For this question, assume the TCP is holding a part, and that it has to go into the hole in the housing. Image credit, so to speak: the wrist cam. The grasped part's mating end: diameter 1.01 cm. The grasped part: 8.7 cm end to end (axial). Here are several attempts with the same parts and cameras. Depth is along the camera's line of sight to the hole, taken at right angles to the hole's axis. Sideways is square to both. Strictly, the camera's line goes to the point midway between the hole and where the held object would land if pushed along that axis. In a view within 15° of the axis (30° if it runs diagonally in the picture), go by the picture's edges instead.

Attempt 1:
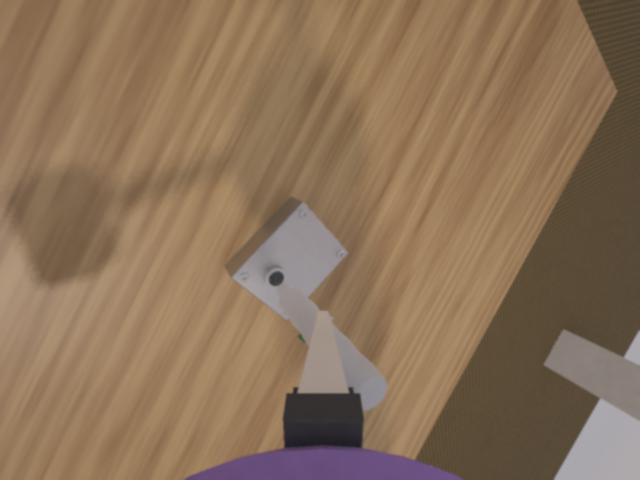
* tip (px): (283, 290)
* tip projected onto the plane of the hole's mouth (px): (273, 277)

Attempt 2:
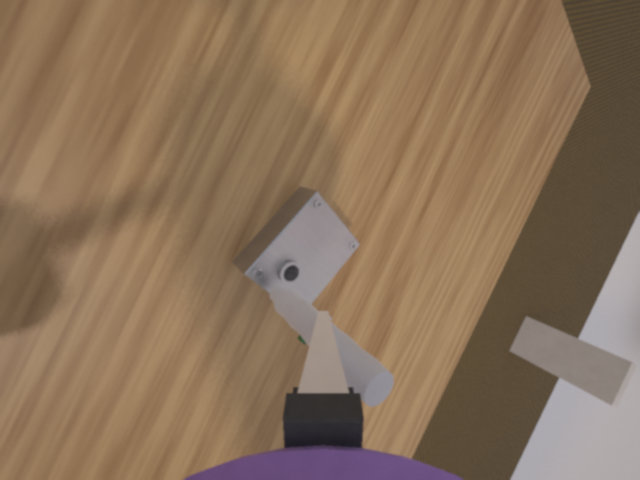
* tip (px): (277, 293)
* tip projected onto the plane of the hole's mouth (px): (274, 290)

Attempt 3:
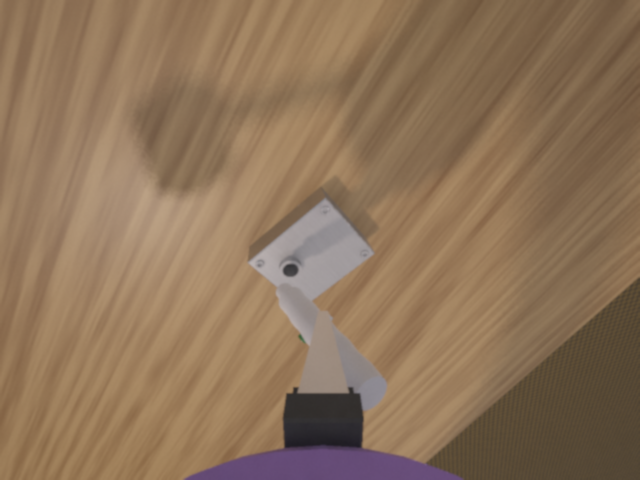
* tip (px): (284, 290)
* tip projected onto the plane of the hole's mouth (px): (282, 271)

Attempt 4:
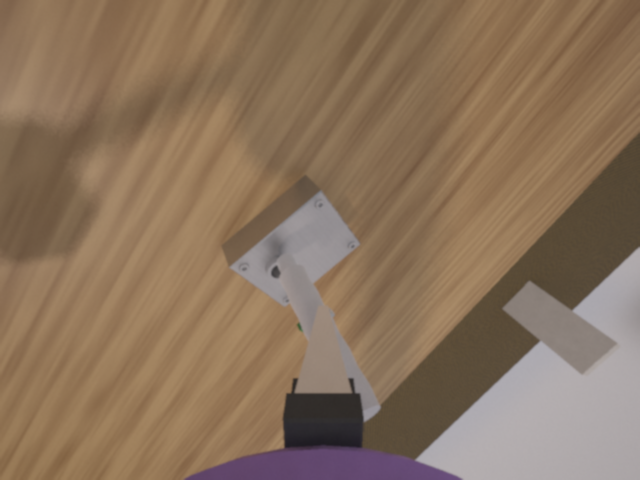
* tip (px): (285, 259)
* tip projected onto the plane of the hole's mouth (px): (283, 257)
